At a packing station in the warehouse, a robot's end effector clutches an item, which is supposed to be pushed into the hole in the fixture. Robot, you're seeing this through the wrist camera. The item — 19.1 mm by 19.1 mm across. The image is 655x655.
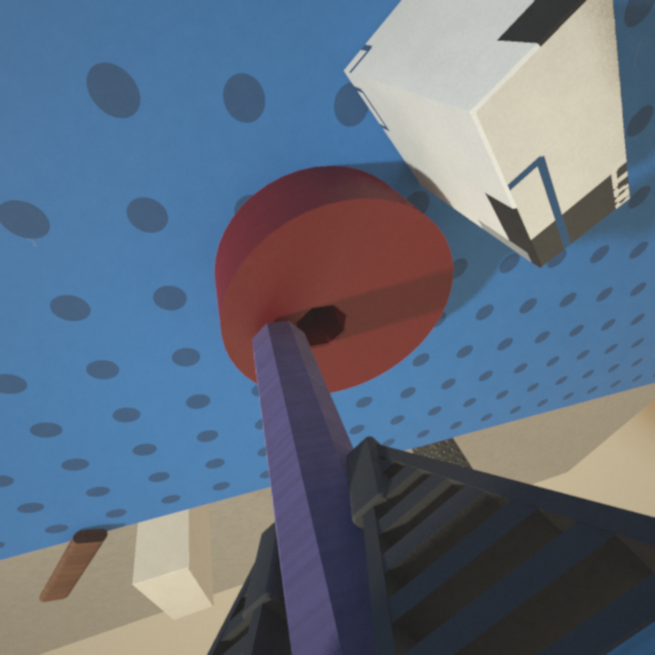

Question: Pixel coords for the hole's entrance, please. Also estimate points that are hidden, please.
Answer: (321, 327)

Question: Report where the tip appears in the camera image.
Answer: (278, 343)

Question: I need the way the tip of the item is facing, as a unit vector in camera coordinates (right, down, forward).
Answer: [-0.25, -0.44, 0.86]

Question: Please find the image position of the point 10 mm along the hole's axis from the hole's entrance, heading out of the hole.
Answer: (329, 345)

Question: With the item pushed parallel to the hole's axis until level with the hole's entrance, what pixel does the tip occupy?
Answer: (276, 336)

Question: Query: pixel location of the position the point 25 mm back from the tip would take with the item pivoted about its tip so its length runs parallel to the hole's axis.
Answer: (294, 396)

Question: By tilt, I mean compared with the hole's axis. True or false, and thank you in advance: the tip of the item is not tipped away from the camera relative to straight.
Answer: False

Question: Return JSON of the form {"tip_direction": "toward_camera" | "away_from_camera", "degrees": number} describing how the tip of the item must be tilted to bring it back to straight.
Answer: {"tip_direction": "toward_camera", "degrees": 15}

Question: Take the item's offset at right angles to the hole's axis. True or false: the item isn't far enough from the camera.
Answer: True
